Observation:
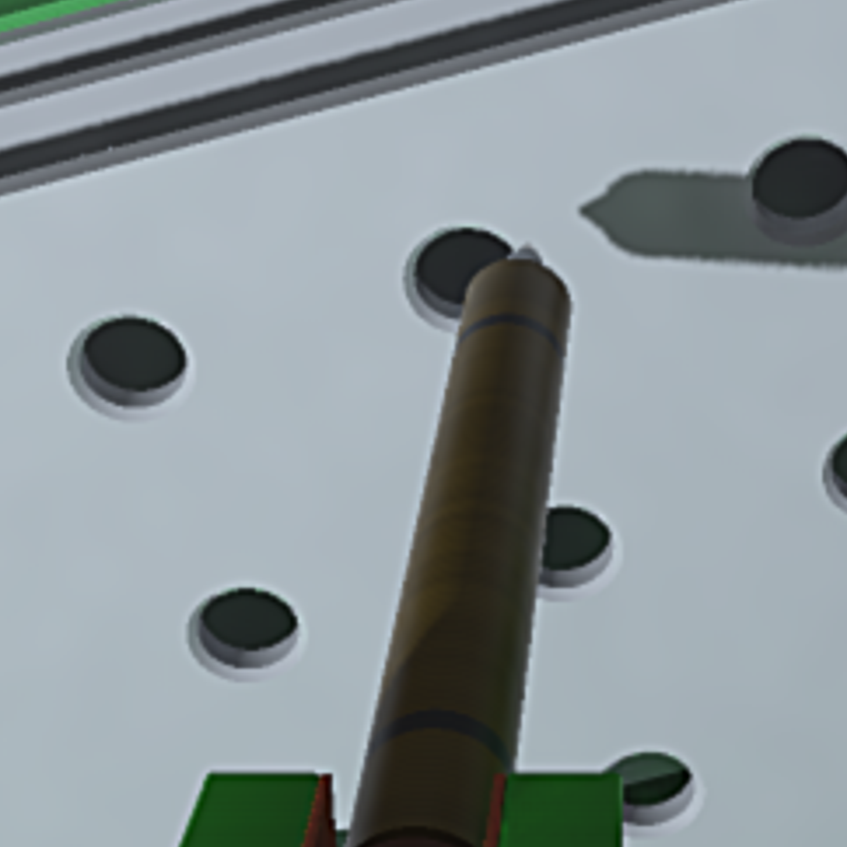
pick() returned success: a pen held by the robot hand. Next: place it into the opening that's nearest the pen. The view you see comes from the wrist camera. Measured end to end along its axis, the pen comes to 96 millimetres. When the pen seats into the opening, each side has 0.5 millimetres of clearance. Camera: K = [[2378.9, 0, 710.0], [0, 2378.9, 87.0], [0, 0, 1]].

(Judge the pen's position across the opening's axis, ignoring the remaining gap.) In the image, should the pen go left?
Yes
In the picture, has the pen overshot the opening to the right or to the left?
It has overshot to the right.
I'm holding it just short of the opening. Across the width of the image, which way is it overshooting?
To the right.
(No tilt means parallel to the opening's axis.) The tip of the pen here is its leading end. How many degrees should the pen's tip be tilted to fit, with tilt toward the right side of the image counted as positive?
-5°
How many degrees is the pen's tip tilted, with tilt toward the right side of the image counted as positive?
5°
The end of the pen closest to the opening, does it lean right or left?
It leans right.
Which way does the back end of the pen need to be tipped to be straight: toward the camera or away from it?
The back end needs to be tipped away from the camera.
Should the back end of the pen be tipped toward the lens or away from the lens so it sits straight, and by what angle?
Away from the lens, 5°
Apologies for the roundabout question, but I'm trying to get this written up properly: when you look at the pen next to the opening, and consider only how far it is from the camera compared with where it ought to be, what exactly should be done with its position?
Move it farther from the camera
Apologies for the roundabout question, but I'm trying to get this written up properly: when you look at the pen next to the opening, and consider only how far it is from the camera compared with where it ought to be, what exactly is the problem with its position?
It's too close to the camera
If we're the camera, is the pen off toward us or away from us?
toward us
